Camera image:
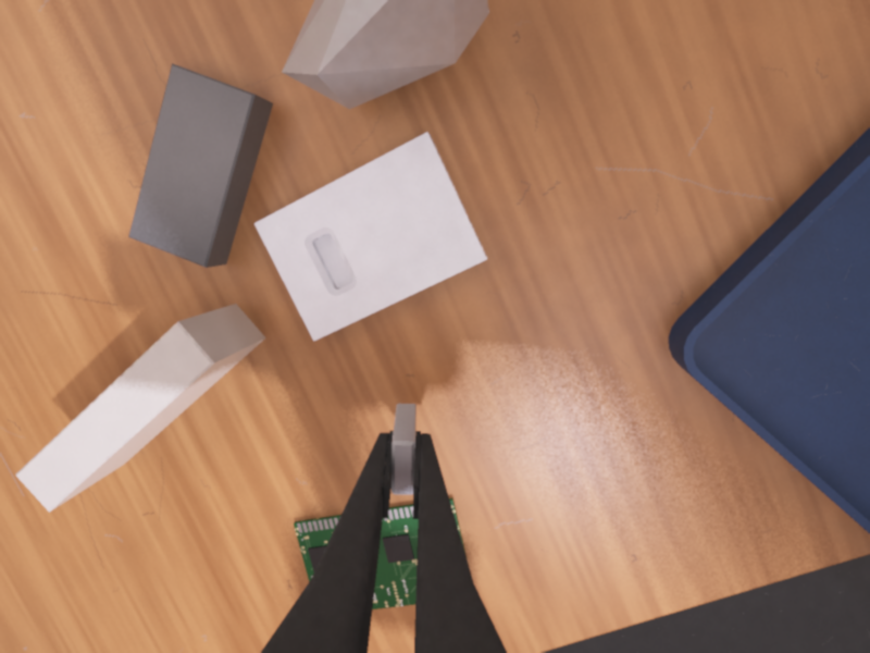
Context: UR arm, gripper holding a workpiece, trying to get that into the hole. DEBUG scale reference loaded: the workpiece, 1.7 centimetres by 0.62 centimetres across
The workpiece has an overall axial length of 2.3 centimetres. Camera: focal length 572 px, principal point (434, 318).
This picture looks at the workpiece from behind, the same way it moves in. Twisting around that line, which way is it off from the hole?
Clockwise.

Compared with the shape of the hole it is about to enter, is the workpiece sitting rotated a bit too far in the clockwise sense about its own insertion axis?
Yes

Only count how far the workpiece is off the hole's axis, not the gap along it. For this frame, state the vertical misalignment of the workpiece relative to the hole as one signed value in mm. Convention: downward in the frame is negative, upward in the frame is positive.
-50.2 mm

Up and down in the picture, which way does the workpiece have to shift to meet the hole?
Up

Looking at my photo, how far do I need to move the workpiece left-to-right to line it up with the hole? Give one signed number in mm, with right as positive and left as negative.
-25.7 mm

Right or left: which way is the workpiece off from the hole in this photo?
It's off to the right.

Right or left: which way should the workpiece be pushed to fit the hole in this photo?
It should be pushed to the left.

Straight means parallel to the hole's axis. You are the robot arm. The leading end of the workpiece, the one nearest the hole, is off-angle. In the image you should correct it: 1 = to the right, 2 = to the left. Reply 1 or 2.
1

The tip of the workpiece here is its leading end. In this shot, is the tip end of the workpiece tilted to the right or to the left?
It's tilted to the left.

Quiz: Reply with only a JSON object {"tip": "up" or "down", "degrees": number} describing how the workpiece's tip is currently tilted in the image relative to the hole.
{"tip": "up", "degrees": 9}

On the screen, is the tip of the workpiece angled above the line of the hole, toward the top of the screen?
Yes

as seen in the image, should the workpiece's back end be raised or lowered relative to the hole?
it should be raised.
